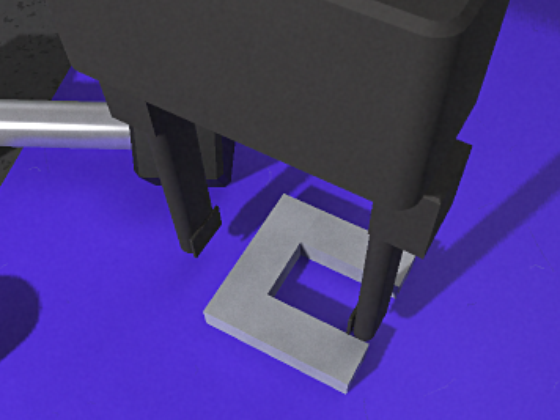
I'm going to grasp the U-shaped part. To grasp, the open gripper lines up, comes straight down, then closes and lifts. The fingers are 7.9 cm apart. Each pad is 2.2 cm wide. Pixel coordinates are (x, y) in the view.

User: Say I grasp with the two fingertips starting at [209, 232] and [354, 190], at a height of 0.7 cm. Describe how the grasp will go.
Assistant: It slips out as the fingers close.
